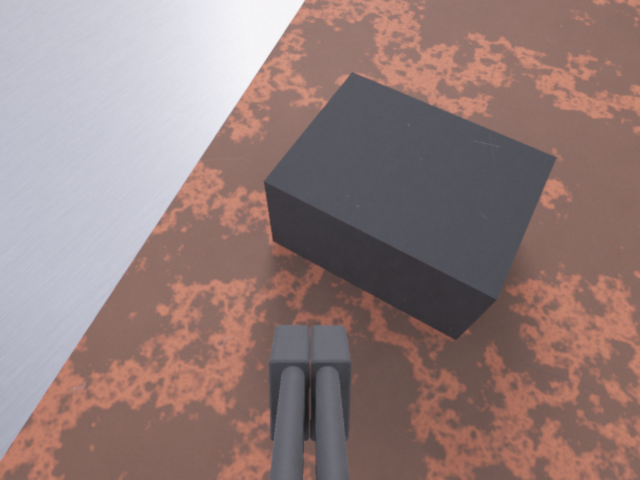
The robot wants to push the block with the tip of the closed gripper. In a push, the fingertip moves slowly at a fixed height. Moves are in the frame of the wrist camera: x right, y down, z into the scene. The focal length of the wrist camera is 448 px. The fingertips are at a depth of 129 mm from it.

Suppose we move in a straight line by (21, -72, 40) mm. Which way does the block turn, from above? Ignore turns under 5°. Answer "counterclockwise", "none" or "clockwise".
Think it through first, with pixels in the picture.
The push goes from (310, 361) to (369, 142).
In the picture, it goes mostly up.
The center of mass is at (402, 202). Projected to the push's height, it's at (411, 176).
The push's line passes left of the center of mass.
Pushing up, left of the center of mass, turns it clockwise.
Answer: clockwise

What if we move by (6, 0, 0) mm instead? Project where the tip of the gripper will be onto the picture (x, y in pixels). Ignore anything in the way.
(332, 360)

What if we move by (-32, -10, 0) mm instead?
(200, 326)
